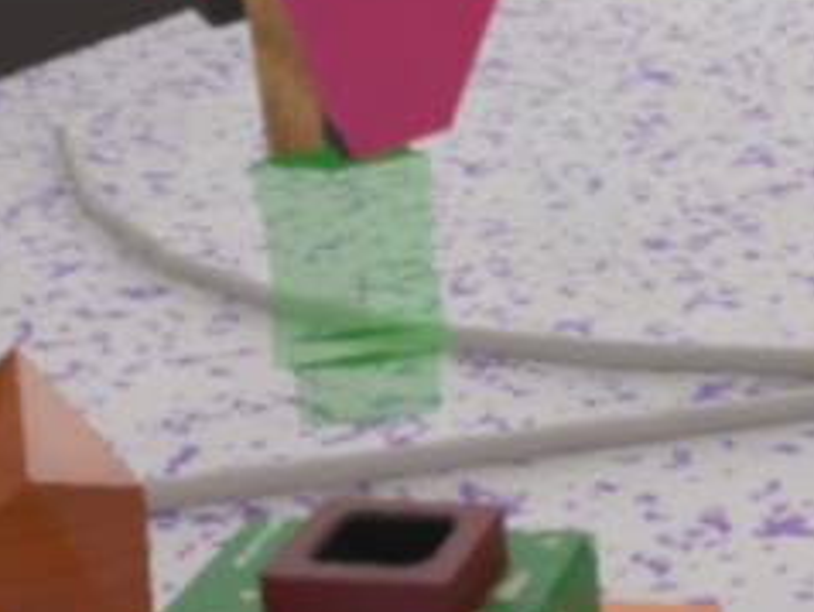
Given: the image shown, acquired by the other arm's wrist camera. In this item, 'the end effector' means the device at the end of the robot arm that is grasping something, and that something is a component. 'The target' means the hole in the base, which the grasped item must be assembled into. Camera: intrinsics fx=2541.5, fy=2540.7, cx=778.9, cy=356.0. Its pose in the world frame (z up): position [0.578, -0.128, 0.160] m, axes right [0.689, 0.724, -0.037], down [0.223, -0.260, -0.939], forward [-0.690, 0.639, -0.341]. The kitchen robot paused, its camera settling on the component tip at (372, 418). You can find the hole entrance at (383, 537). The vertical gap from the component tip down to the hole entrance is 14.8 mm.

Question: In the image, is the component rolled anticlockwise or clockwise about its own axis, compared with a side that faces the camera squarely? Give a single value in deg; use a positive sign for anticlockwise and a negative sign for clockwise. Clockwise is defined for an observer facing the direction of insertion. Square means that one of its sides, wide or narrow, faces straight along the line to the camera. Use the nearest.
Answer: -33
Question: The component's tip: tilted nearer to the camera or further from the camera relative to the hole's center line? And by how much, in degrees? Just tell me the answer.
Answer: Nearer, 24°
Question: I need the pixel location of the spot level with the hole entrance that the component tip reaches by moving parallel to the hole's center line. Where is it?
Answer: (384, 537)
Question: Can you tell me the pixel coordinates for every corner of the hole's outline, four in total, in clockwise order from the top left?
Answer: (346, 511), (460, 516), (422, 566), (304, 560)
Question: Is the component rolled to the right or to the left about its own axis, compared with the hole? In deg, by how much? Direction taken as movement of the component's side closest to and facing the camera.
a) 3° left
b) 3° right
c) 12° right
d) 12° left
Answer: d
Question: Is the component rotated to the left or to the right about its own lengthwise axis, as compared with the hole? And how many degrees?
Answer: Left, 12°
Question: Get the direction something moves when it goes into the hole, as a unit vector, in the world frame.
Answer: [0.00, 0.00, -1.00]
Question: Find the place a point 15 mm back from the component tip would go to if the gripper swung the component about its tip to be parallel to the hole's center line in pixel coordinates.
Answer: (360, 294)
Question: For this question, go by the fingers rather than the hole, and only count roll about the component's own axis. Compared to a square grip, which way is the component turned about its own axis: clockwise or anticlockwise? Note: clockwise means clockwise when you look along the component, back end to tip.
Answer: Anticlockwise
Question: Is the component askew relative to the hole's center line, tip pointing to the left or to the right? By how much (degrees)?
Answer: Right, 1°
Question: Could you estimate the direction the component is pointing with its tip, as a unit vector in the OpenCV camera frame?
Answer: [0.13, 0.99, -0.06]
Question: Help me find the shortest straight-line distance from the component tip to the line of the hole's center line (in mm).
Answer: 0.1 mm
